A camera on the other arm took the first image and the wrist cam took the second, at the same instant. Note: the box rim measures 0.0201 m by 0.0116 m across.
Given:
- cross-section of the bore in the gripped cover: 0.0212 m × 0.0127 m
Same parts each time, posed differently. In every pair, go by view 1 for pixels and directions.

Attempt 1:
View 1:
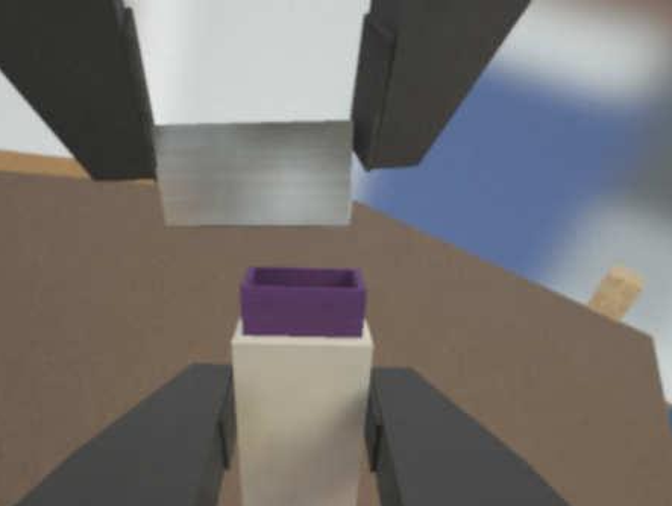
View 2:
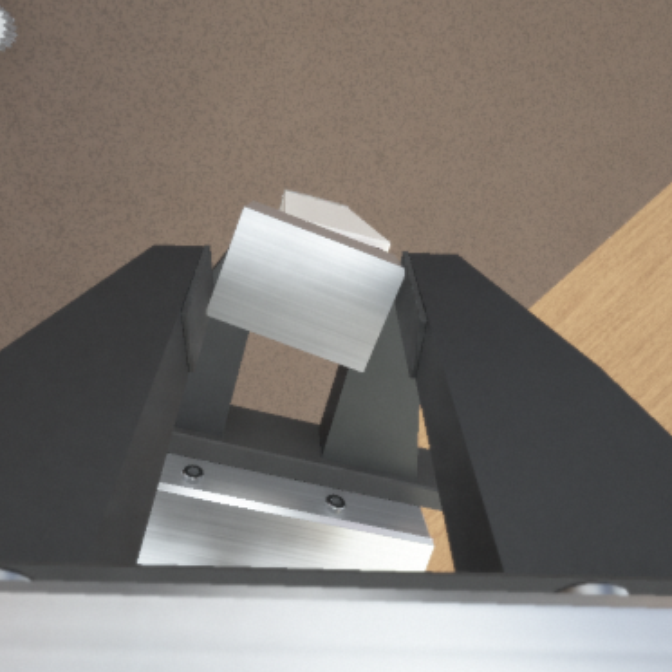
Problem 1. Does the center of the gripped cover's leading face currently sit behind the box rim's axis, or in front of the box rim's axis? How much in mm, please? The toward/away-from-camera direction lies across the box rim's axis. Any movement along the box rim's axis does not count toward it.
0.5 mm behind
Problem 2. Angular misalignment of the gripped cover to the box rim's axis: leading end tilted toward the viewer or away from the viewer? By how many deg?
0 degrees
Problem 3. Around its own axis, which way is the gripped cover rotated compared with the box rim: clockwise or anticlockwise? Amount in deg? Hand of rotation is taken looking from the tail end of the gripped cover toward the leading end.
6 degrees clockwise
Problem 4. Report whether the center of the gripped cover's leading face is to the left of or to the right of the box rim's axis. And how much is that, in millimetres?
5.9 mm left
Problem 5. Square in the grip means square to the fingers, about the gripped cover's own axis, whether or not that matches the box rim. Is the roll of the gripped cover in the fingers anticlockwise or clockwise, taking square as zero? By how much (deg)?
19 degrees clockwise
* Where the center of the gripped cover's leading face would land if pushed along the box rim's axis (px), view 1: (268, 276)
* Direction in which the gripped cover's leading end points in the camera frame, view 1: [0.02, 0.87, 0.49]

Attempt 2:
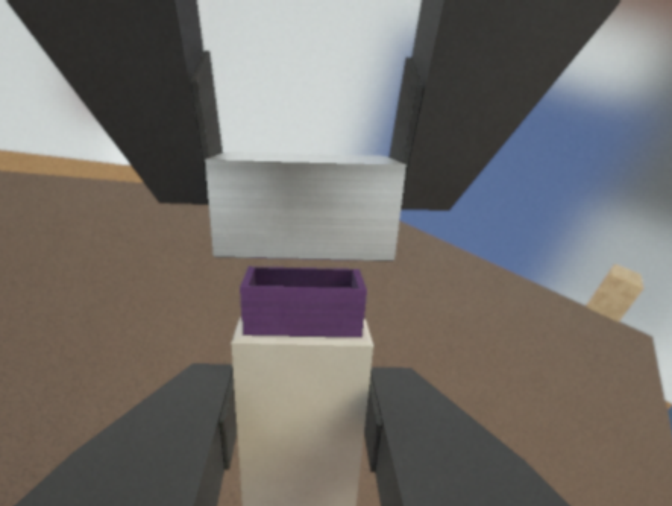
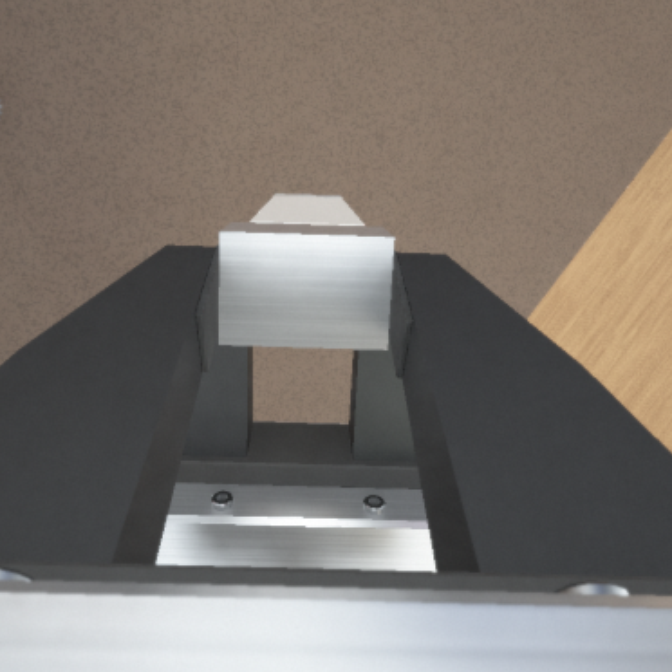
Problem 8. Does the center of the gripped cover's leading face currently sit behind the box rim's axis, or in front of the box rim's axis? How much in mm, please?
0.0 mm
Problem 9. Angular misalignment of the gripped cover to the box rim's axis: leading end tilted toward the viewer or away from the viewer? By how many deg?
0 degrees
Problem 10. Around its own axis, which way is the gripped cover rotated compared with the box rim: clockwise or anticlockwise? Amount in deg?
0 degrees
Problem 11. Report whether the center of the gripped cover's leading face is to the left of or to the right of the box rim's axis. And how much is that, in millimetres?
0.0 mm
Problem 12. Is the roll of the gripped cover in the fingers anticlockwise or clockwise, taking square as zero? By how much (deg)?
0 degrees
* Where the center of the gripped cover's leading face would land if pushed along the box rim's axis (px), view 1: (303, 277)
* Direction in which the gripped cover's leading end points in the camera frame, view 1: [-0.03, 0.88, 0.48]
